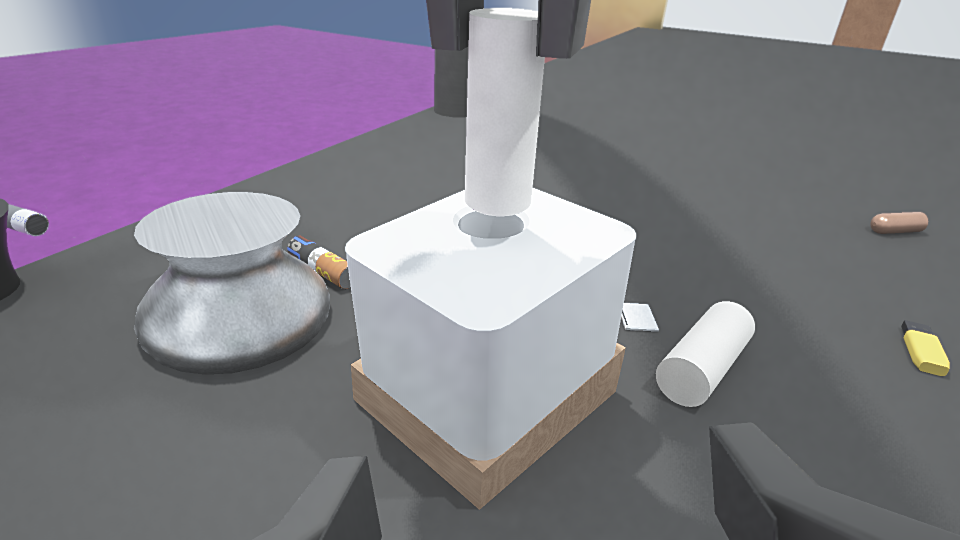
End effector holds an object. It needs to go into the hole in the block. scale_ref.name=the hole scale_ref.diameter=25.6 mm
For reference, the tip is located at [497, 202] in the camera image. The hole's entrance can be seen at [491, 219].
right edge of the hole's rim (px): [524, 220]
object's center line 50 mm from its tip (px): [506, 57]
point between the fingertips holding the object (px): [508, 46]
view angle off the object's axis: 64.7°
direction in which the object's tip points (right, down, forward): [-0.04, 0.85, 0.53]
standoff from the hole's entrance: 12.0 mm
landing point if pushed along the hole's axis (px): [496, 232]
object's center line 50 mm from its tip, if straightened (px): [501, 57]
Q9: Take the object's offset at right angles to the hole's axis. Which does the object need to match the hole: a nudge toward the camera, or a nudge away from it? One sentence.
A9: It needs a nudge away from the camera.
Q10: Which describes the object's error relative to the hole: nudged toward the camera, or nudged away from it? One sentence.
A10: It's nudged toward the camera.
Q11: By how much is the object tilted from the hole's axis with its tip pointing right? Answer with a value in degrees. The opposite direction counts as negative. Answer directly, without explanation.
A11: -1.7
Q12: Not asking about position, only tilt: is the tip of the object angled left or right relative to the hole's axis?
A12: left
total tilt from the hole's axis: 1.9°
